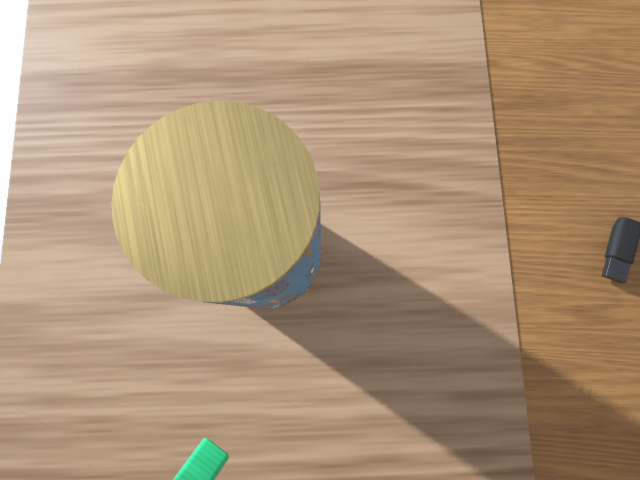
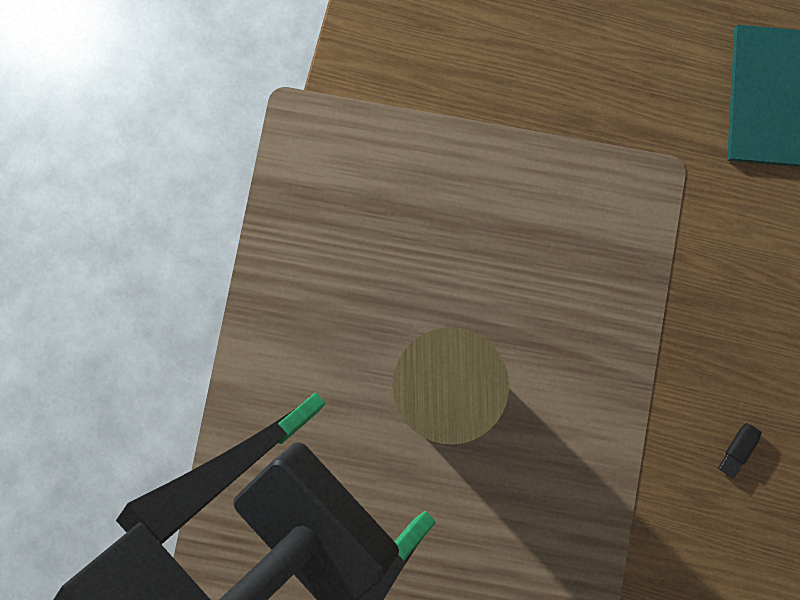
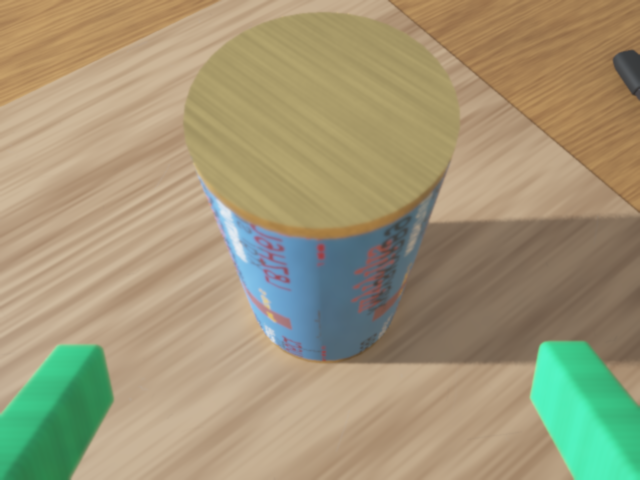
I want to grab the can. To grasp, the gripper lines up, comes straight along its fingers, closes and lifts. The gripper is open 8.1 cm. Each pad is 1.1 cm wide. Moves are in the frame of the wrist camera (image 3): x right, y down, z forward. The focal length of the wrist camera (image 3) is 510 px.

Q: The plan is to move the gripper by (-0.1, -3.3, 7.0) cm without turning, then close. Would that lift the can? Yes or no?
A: Yes

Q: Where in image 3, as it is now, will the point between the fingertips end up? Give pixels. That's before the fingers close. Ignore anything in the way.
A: (318, 217)

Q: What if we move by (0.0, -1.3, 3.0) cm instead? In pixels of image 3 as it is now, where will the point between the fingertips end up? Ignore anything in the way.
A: (320, 288)

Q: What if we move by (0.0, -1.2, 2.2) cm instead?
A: (320, 296)

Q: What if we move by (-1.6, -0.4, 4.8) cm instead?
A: (266, 313)

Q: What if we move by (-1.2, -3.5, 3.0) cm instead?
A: (271, 200)

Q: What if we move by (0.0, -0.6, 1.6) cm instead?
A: (320, 328)

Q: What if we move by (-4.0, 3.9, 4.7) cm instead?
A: (178, 468)

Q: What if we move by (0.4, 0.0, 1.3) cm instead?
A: (339, 356)
